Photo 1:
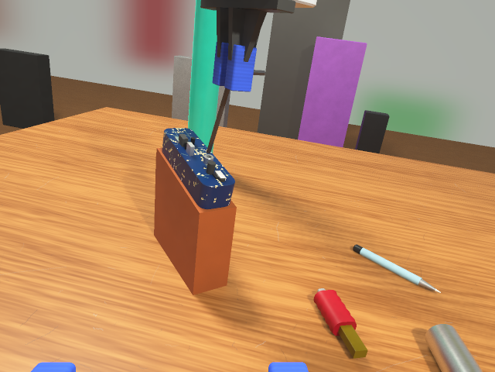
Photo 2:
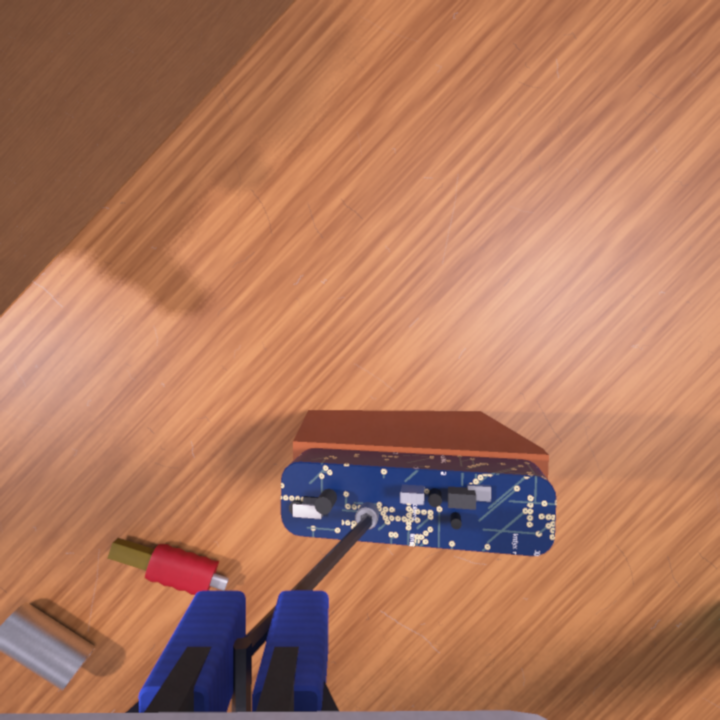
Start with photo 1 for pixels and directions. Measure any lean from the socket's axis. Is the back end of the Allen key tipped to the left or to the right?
right
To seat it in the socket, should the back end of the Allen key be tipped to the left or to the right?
left
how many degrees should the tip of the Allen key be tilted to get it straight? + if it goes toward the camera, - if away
+11°
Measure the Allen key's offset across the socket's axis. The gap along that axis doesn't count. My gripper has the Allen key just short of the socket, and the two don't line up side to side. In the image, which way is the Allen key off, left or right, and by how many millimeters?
Left, 1.0 mm
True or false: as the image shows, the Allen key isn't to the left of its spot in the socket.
False
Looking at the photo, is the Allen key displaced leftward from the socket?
Yes
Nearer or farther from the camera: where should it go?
nearer
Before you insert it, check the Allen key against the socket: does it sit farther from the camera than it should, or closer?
Farther
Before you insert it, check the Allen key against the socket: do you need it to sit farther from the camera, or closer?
Closer
